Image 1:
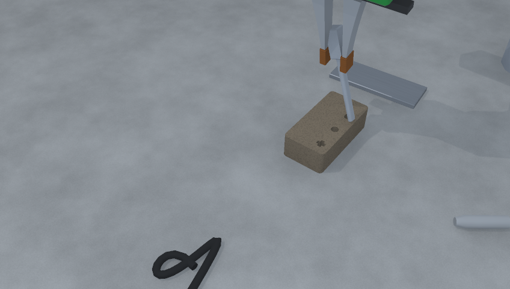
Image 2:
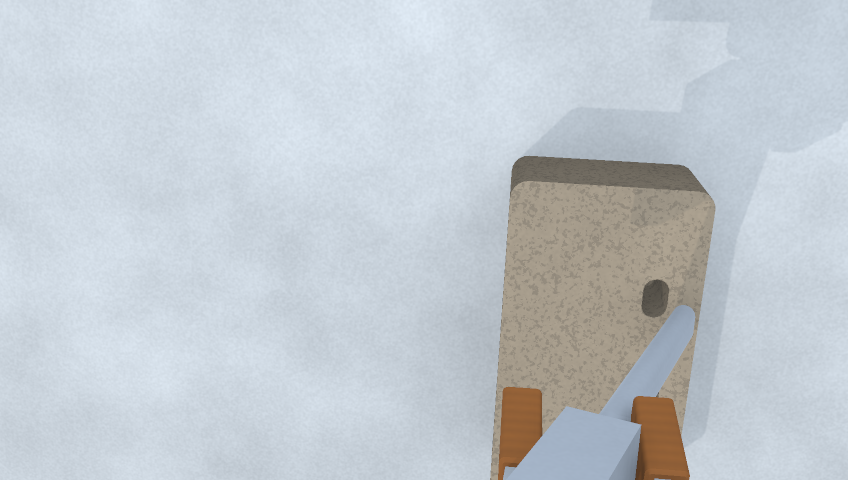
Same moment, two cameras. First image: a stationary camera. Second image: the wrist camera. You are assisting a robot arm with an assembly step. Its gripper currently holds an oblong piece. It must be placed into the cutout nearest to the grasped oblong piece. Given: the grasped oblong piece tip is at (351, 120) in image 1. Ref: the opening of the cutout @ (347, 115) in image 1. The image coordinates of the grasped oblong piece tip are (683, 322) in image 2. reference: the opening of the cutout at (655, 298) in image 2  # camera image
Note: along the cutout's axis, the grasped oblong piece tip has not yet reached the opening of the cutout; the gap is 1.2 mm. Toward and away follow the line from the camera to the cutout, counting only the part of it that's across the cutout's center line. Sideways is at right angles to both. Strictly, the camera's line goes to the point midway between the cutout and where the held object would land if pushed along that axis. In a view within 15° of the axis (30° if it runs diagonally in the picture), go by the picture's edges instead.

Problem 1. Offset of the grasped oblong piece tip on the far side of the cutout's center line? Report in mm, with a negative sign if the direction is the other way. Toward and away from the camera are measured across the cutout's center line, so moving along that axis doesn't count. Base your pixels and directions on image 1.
-6
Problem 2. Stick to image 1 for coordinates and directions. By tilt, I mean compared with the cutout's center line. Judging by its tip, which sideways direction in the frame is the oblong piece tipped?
Right
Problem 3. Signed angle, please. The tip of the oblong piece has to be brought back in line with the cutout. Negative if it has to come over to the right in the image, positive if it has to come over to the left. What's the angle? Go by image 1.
18.2°
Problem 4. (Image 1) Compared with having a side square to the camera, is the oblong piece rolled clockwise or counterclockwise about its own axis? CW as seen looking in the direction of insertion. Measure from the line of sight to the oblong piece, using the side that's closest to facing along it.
clockwise
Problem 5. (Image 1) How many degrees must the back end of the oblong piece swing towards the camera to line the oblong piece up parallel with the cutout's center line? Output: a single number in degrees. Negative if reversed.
11.5
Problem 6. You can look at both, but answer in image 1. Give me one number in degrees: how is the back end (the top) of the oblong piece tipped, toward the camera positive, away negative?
-11.5°
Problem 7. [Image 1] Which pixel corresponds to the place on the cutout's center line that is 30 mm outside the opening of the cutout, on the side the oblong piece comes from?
(352, 88)
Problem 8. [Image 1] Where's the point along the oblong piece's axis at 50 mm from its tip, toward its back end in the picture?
(341, 67)
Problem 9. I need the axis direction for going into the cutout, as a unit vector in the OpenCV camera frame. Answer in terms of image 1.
[0.00, 0.72, 0.69]
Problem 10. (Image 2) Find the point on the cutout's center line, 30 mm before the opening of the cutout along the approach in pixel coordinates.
(680, 365)
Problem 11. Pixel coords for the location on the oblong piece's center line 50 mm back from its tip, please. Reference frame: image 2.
(617, 422)
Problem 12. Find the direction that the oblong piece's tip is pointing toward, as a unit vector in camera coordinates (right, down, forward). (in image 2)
[0.46, -0.22, 0.86]
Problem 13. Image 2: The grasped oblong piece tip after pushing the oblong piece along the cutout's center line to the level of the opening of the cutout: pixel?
(682, 319)
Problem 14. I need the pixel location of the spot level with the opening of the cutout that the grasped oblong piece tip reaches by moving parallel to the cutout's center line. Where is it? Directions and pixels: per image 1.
(351, 121)
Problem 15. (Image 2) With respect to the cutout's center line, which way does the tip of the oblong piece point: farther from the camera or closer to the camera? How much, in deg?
farther, 12.6°
